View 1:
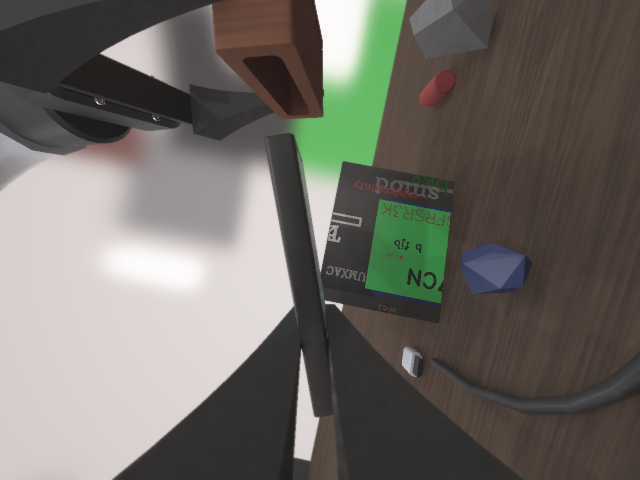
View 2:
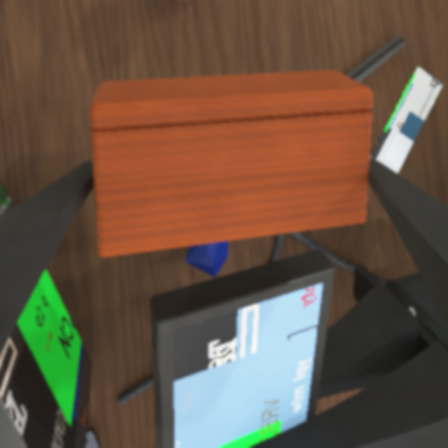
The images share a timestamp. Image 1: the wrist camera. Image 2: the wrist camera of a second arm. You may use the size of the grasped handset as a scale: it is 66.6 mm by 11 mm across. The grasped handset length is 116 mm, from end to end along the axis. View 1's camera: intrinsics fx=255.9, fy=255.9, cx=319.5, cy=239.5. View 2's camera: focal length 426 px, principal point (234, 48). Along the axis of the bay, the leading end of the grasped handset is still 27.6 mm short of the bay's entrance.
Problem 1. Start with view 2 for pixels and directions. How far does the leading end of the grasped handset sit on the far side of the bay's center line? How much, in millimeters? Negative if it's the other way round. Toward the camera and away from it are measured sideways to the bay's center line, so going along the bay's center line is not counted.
3.0
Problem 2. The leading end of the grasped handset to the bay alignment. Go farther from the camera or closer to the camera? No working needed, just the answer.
Closer
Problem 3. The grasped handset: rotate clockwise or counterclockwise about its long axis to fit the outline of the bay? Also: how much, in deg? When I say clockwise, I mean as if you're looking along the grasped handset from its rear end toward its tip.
Counterclockwise, 9°
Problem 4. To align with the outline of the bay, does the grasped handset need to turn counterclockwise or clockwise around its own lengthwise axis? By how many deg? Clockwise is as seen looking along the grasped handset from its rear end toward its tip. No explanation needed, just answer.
Counterclockwise, 9°
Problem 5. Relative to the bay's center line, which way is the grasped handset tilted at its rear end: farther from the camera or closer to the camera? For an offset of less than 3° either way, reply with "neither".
Farther
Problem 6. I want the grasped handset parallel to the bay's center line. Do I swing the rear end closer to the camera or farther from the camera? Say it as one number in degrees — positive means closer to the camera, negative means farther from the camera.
8
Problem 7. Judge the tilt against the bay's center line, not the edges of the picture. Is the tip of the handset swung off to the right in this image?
Yes.
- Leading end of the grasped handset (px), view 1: (287, 151)
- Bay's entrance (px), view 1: (285, 94)
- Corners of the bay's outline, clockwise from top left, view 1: (239, 57), (279, 54), (312, 114), (288, 116)
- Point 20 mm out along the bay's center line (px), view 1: (286, 137)
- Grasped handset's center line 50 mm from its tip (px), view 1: (304, 251)
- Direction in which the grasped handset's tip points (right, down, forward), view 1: [-0.15, -0.98, -0.16]
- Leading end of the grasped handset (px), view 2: (247, 281)
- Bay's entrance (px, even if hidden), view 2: (232, 213)
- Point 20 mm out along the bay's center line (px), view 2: (232, 267)
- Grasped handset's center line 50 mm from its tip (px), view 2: (242, 381)
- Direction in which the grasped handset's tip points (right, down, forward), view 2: [0.03, -0.95, -0.32]
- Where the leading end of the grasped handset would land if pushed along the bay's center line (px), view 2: (247, 208)
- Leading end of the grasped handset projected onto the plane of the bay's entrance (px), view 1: (286, 89)
